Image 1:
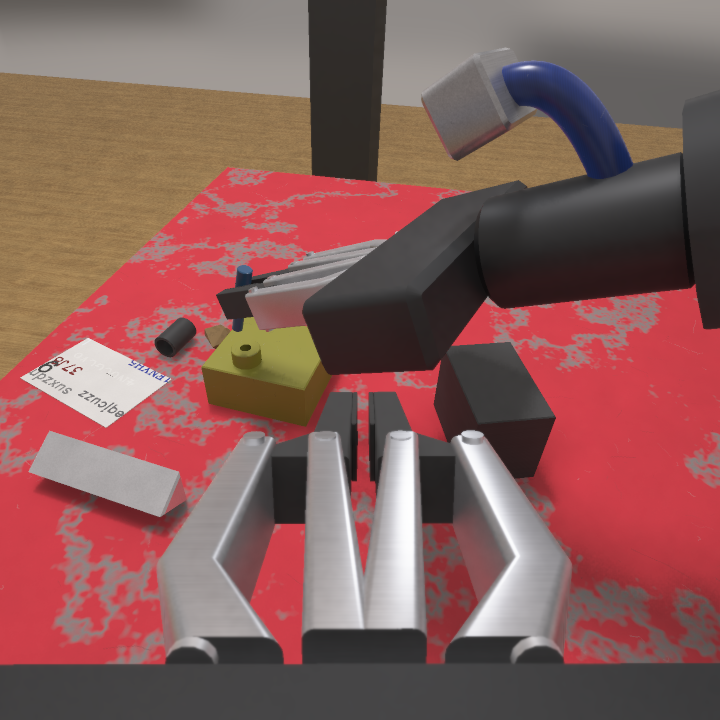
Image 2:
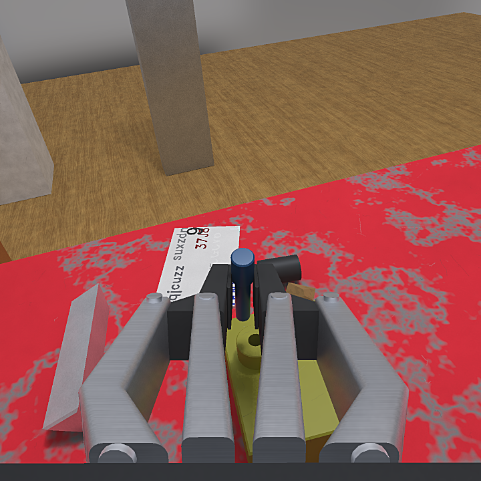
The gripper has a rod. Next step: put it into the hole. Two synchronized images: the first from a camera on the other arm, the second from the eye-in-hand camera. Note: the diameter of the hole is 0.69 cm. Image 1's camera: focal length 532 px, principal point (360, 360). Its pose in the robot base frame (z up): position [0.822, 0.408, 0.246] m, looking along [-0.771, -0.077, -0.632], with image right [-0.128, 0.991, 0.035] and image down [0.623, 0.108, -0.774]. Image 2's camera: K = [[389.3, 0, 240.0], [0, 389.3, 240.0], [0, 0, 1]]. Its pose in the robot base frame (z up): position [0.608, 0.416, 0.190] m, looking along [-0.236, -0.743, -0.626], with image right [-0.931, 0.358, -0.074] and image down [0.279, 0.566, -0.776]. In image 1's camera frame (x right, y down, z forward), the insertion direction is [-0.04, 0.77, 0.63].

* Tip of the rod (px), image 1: (237, 329)
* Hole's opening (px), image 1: (245, 347)
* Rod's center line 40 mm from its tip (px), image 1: (244, 273)
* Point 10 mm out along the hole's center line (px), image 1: (243, 334)
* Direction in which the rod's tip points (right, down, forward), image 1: [-0.25, 0.72, 0.64]
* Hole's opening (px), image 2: (255, 339)
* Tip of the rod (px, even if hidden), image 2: (242, 315)
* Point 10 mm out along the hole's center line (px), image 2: (254, 326)
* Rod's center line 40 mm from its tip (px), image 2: (242, 261)
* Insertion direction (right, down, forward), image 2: [0.07, 0.78, 0.63]
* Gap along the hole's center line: 16.7 mm
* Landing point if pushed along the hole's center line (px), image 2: (245, 339)
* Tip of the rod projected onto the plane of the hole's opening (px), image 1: (240, 351)
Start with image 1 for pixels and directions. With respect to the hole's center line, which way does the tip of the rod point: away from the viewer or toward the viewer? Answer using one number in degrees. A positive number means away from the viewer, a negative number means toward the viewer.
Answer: 5
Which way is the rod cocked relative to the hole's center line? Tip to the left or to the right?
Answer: Left
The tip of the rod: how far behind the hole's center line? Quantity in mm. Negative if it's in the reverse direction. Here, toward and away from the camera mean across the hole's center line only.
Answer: -3.1
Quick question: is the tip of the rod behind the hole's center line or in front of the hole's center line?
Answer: In front
